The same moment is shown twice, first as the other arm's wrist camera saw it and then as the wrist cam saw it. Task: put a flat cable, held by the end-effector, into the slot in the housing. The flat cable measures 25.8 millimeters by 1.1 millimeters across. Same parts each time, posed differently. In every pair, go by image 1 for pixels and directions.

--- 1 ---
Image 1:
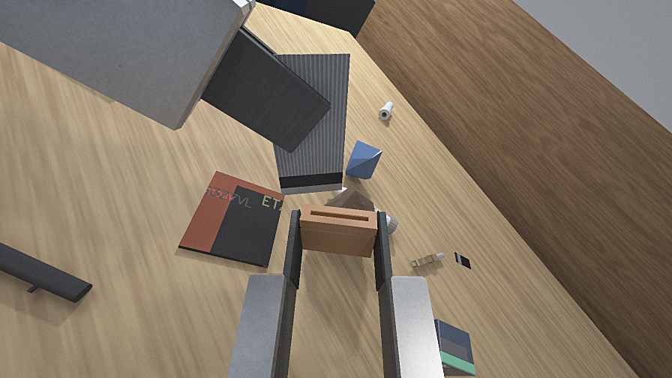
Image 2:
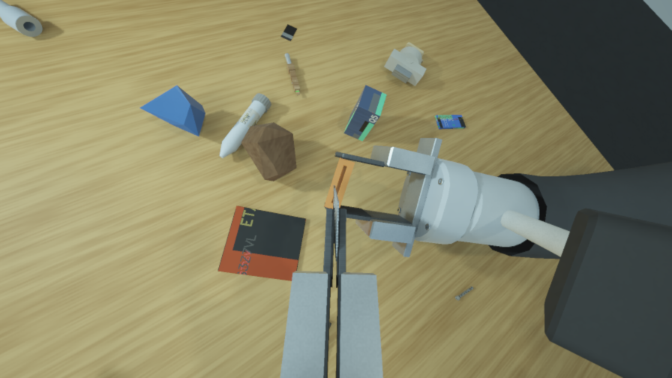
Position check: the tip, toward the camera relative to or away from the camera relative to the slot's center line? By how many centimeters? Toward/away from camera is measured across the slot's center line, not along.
Away, 0.2 cm
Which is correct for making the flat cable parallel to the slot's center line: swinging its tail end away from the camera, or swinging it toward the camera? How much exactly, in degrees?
Away, 2.6 degrees
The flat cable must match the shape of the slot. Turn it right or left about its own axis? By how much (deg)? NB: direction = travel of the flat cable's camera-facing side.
Left, 16.6 degrees
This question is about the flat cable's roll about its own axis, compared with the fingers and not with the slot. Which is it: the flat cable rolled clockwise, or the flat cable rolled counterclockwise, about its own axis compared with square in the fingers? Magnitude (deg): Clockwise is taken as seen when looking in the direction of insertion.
0.0 degrees
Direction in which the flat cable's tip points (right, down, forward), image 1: [-0.03, 0.73, 0.69]

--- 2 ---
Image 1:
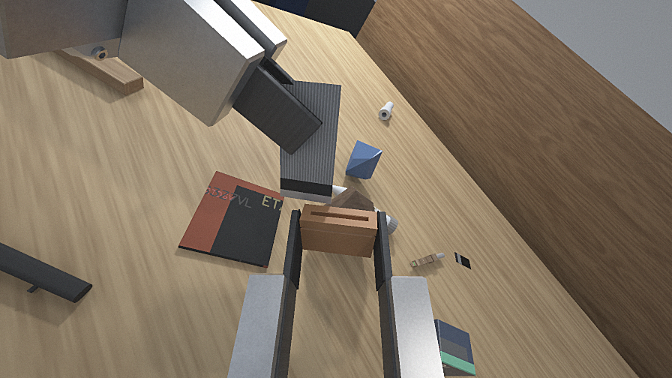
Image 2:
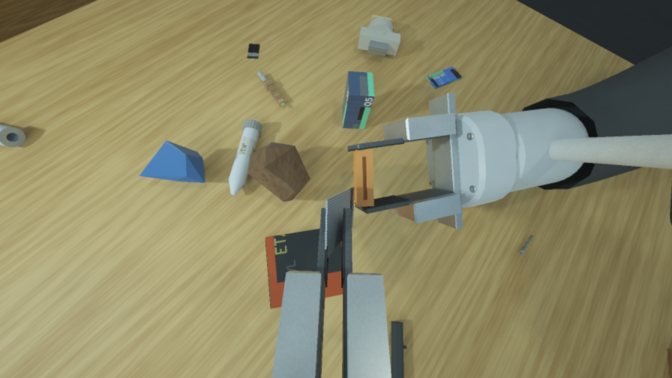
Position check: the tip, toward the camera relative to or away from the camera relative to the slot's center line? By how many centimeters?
Away, 1.1 cm
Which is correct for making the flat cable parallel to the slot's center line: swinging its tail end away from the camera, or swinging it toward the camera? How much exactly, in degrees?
Toward, 15.3 degrees
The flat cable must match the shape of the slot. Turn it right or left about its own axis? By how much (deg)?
Right, 3.5 degrees
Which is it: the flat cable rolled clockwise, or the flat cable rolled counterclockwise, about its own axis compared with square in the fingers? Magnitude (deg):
0.0 degrees
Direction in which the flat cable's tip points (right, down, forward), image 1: [-0.09, 0.90, 0.43]

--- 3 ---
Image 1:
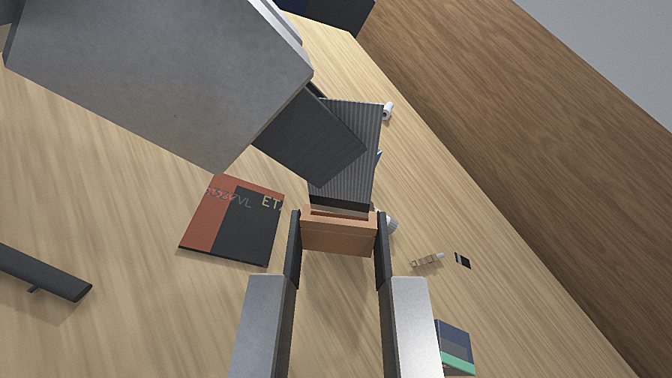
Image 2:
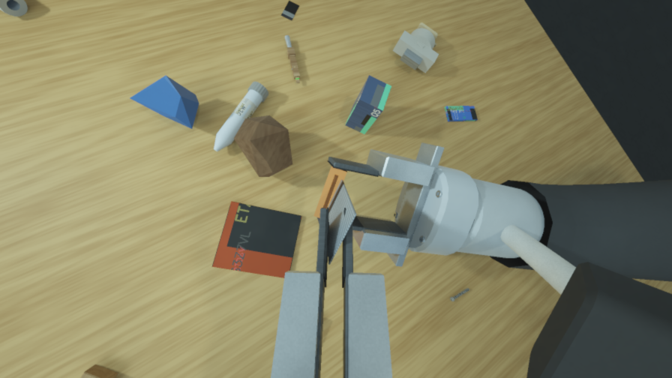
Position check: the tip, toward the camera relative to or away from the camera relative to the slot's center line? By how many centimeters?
Toward, 0.3 cm
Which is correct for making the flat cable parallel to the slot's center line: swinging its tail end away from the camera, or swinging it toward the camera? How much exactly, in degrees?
Away, 8.2 degrees
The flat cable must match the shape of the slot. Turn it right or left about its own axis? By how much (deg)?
Right, 5.4 degrees
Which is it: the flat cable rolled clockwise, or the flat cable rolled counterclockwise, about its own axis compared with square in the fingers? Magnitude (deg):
Clockwise, 23.8 degrees
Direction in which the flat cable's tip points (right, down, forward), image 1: [0.02, 0.66, 0.75]

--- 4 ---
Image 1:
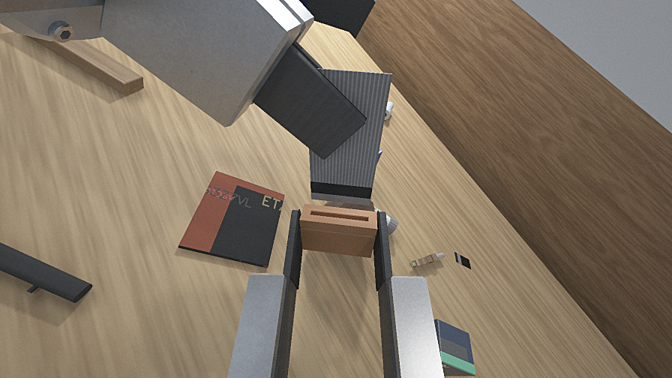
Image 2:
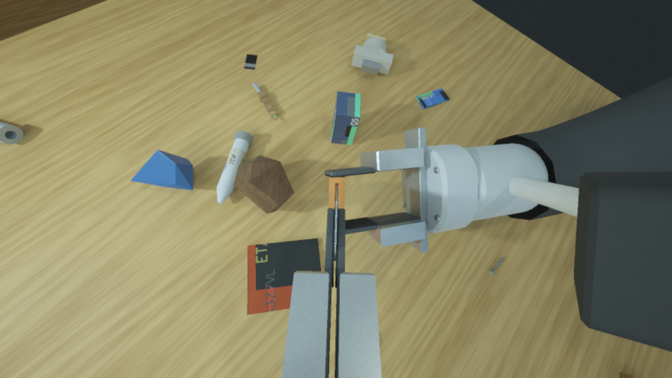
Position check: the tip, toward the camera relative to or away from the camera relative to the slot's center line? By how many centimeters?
0.0 cm
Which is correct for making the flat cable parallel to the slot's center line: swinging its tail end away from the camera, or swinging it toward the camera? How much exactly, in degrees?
0.0 degrees
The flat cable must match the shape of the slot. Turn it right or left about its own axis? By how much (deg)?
0.0 degrees
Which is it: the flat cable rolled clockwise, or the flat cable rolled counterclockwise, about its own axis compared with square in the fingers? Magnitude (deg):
0.0 degrees
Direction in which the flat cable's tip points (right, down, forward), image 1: [-0.03, 0.76, 0.65]
